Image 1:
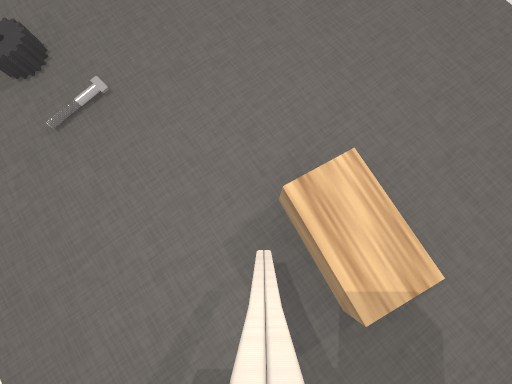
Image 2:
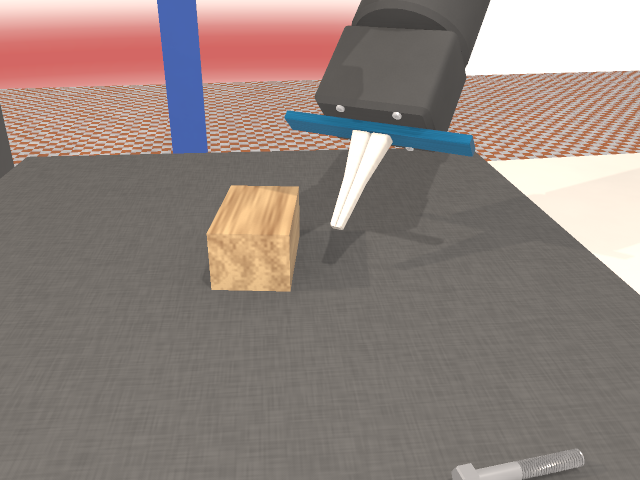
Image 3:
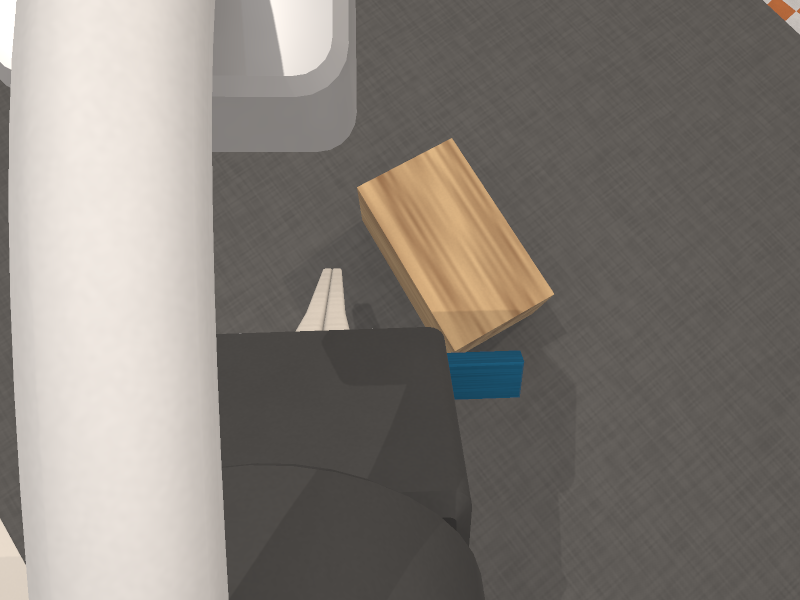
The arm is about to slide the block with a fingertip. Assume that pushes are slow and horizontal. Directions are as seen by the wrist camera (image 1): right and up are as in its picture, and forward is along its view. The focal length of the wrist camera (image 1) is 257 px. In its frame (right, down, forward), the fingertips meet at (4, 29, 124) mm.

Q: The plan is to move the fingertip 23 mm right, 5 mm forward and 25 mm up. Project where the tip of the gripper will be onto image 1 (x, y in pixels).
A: (310, 199)

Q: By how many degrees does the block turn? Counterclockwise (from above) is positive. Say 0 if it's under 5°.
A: -16

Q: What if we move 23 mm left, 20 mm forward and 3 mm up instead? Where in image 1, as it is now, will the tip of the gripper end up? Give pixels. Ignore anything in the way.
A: (221, 238)

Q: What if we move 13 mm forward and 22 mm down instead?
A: (263, 287)

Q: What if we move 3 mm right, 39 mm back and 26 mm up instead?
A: (275, 201)
